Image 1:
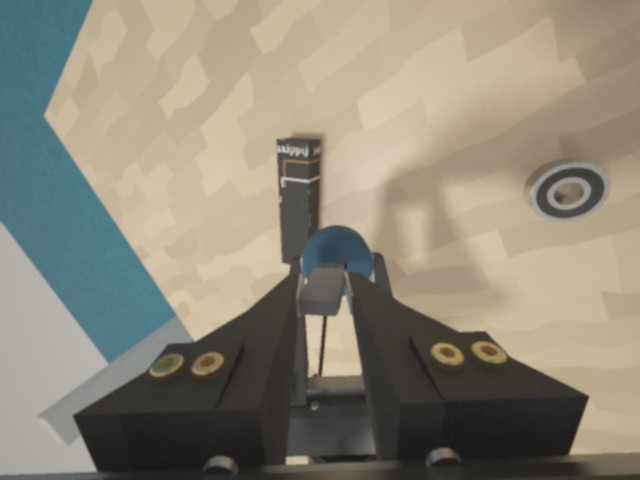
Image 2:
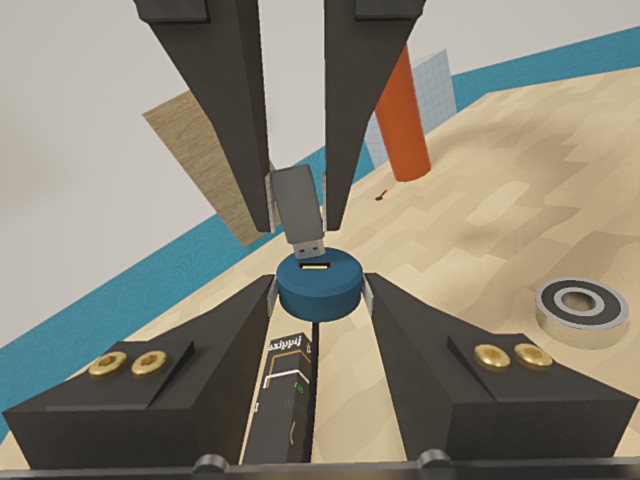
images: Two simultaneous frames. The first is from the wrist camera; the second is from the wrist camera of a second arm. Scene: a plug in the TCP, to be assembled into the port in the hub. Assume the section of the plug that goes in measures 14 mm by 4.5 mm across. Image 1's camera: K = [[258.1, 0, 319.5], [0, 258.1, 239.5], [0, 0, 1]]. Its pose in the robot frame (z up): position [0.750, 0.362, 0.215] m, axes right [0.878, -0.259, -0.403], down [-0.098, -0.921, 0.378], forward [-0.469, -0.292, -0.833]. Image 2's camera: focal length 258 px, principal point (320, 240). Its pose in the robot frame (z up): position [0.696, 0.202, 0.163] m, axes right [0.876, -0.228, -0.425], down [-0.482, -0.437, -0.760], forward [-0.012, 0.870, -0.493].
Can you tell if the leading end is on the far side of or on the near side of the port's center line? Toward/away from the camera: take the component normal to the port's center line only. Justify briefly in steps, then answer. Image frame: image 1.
Image 1: leading end at (331, 267), port at (334, 267)
Image 2: leading end at (310, 255), port at (314, 265)
Let g be the gap along the axis, d the offset away from image 1's camera, and s the offset to the right in image 1
s ≈ -1.6 mm
In image 1 it looks -0.5 mm out along the axis: 0.41 g + 0.91 d + 0.01 s = -0.5
In image 2 it looks 5.0 mm out along the axis: 0.84 g - 0.54 d + 0.04 s = 5.0
Solving: g = 4.4 mm, d = -2.5 mm
Answer: Near side

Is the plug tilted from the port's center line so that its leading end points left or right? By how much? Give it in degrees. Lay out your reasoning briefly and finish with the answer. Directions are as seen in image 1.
Leading end at (331, 267)
30 mm back along its center line: (322, 294)
If it were straight, that would be at (334, 294)
The difference has a component of 12.1 px left
At about 2.28 px/mm, that's 12.1 / 2.28 = 5.3 mm
Its tail end leans asin(5.3 / 30) = 10° that way, so its leading end points right
Answer: 10 degrees right

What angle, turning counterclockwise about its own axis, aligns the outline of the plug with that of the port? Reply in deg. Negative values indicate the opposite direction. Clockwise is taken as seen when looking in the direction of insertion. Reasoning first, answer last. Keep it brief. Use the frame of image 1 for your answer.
Across its leading end, its midline runs from (318, 266) to (344, 267)
Matched to the port, that would run from (318, 266) to (344, 267)
So it's rolled about 0°
Answer: 0

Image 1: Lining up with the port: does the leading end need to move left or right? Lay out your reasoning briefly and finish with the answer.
Leading end at (331, 267), port at (334, 267)
Gap along the axis ≈ 4.4 mm
Pushed straight in, it lands at (330, 264)
Its miss has a component of 2.8 px left
Scale that way ≈ 1.77 px/mm
Offset = 2.8 / 1.77 = 1.6 mm
Answer: Right
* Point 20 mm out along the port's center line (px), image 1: (336, 284)
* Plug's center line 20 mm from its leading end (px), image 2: (300, 215)
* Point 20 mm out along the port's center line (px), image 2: (313, 226)
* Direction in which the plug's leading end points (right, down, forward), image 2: [0.19, 0.87, 0.45]
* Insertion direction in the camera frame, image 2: [0.01, 0.89, 0.45]
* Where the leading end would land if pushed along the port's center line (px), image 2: (310, 263)
